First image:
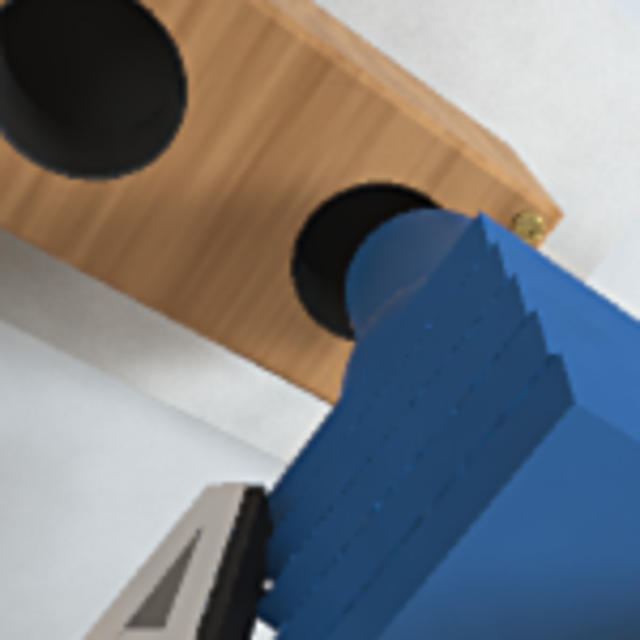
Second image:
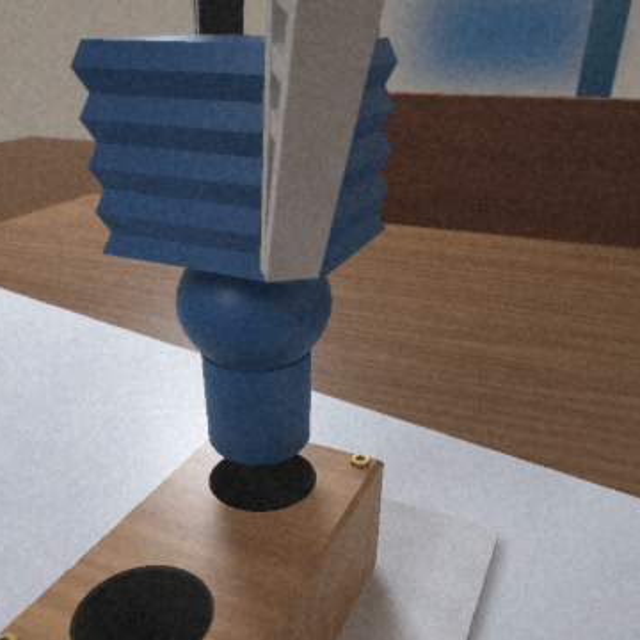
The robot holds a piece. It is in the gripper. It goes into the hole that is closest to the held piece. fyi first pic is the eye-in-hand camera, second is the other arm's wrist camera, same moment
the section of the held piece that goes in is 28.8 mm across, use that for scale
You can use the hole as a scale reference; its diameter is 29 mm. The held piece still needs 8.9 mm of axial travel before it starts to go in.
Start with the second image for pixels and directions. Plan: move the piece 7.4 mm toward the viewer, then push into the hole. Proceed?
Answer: Yes. It's already straight, so go ahead.
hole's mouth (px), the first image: [378, 266]
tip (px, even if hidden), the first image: [429, 286]
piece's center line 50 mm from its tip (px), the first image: [490, 435]
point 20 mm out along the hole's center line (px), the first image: [397, 313]
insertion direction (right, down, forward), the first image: [-0.24, -0.53, 0.81]
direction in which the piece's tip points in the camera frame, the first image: [-0.22, -0.53, 0.82]
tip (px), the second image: [259, 436]
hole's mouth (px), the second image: [262, 477]
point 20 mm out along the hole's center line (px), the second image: [260, 416]
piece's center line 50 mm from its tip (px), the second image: [252, 264]
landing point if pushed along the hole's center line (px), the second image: [260, 462]
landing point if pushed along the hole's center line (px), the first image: [420, 266]
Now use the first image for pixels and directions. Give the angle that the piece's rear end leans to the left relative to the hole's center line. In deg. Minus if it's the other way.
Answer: 1.1
